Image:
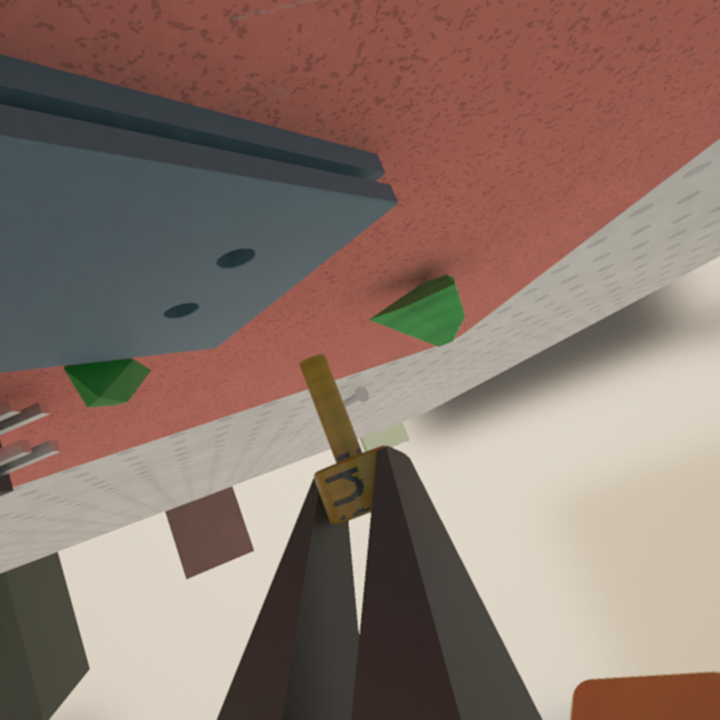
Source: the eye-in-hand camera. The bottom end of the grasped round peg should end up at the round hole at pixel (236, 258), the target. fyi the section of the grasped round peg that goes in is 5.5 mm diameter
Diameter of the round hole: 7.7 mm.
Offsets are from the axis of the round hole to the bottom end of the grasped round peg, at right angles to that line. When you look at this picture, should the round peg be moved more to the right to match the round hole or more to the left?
left
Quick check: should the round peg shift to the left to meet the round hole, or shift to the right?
It should shift to the left.
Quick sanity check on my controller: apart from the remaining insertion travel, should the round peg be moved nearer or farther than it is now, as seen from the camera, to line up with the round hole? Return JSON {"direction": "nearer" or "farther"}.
{"direction": "nearer"}
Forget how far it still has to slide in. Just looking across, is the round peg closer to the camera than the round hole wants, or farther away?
farther away
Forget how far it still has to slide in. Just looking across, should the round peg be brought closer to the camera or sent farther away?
closer
